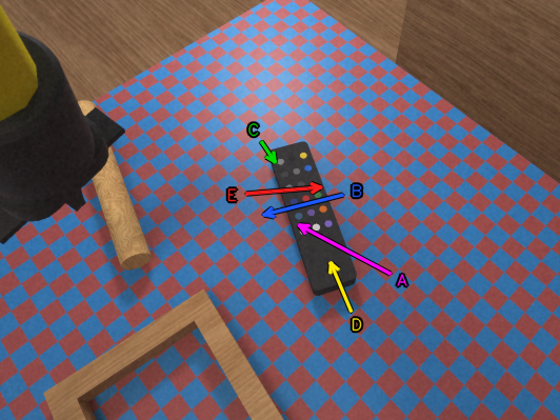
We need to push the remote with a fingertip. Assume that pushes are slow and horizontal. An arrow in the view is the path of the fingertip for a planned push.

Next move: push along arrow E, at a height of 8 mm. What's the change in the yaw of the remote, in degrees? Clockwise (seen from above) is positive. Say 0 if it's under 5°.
30
